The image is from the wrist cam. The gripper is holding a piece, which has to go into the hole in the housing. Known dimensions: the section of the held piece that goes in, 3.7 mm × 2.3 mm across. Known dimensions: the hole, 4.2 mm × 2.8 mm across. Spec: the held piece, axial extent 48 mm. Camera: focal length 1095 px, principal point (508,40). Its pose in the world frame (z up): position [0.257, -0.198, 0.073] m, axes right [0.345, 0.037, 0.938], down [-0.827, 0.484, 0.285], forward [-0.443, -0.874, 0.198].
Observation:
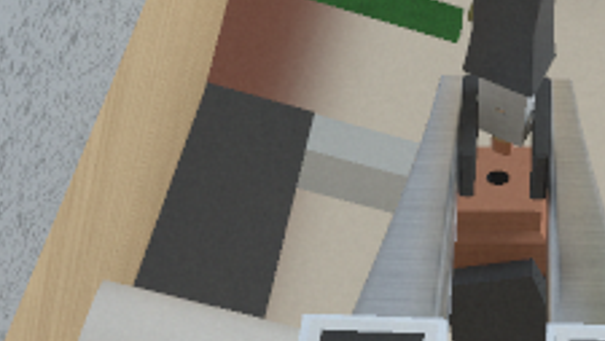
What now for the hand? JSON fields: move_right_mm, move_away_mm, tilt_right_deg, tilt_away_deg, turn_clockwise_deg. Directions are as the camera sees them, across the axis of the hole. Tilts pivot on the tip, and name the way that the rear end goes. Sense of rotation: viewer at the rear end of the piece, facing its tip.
{"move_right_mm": -0.5, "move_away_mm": 7.4, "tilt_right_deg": -1, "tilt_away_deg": 4, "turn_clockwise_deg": -25}

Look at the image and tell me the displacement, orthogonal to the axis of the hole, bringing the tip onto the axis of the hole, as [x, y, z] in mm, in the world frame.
[2.4, -6.9, -0.9]

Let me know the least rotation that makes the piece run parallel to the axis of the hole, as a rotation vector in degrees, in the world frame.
[-2, 1, -4]

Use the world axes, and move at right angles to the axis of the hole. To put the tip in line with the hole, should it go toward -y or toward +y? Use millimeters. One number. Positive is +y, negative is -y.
-7

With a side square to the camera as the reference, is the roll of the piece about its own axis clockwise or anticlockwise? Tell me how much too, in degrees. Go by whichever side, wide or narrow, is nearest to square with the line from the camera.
Unclear from this view: somewhere between 52° clockwise and 17° clockwise. A closer look or another angle would help.

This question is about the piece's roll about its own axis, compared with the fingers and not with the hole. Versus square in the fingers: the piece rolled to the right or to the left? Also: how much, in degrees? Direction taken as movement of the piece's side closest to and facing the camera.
Unclear from this view: probably between 29° left and 7° right. A closer look or another angle would help.
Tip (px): (502,148)
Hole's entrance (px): (498,177)
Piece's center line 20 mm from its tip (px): (508,75)
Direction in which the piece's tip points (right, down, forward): [-0.05, 0.59, 0.80]
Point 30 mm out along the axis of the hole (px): (502,69)
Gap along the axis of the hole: 20 mm
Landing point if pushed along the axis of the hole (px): (499,214)
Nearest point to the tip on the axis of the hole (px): (500,110)
